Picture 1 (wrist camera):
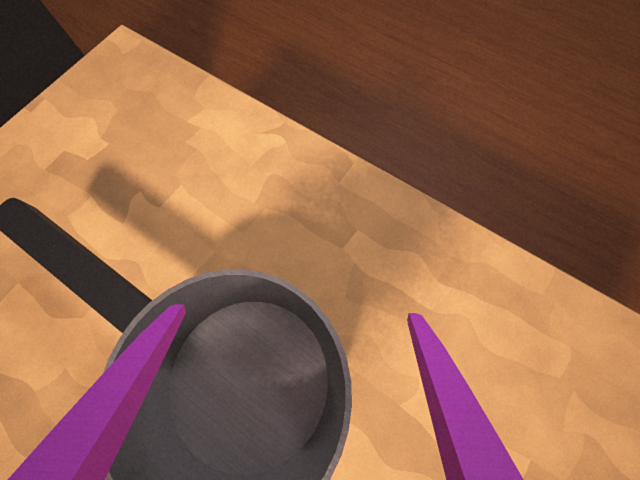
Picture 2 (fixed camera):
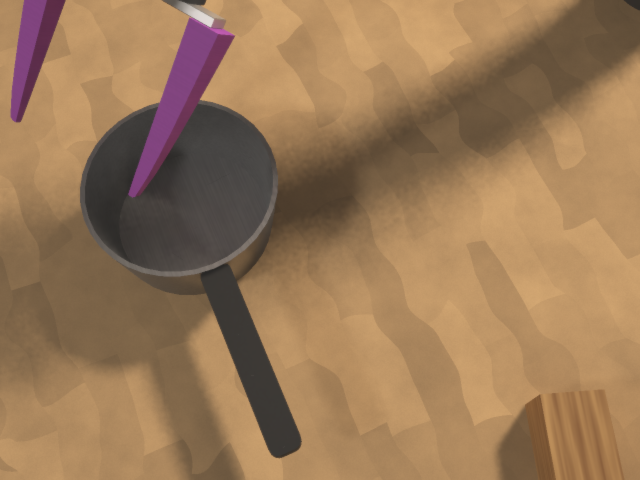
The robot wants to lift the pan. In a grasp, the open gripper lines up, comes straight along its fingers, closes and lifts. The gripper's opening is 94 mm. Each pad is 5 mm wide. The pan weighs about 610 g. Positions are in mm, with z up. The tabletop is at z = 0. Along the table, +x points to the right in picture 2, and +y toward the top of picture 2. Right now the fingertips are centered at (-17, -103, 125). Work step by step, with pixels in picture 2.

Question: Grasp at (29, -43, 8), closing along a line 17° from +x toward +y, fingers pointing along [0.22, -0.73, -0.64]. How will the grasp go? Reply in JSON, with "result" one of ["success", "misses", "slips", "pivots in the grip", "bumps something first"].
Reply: Open fingertips: (127, 176) and (239, 146)
Their height above the table: 8 mm
Way in: clear.
The fingers overlap it by 21 mm from their tips.
They meet a corner or a slope.
That's too steep for friction to hold.
Answer: {"result": "slips"}
